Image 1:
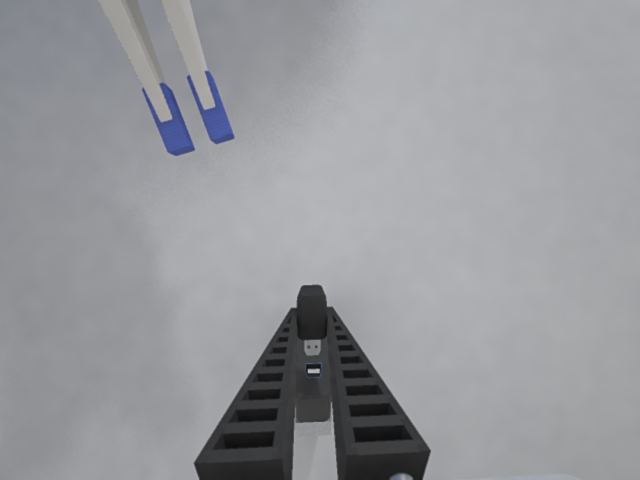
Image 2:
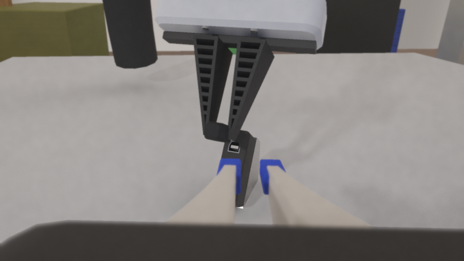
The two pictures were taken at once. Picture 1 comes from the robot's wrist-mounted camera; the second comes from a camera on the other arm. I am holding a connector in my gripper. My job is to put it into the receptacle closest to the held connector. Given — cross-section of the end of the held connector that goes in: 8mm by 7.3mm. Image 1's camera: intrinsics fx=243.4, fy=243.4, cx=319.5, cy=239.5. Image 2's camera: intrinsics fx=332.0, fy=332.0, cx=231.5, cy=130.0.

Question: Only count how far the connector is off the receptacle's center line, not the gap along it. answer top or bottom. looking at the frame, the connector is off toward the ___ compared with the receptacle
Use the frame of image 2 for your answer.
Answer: top
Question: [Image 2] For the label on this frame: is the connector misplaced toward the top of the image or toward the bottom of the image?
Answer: Top
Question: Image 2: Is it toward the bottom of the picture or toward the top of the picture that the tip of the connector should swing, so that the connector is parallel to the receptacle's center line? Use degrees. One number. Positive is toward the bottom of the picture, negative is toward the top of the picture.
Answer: 8
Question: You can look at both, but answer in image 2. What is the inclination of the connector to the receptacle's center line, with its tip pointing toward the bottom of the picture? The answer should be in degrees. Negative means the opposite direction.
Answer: -8
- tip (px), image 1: (312, 349)
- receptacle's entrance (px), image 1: (313, 370)
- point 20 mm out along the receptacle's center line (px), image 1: (313, 348)
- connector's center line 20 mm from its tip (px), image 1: (312, 318)
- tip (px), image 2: (227, 135)
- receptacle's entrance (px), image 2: (234, 146)
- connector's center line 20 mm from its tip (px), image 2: (219, 132)
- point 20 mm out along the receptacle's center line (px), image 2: (227, 141)
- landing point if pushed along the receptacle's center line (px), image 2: (235, 141)
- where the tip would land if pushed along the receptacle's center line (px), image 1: (313, 377)
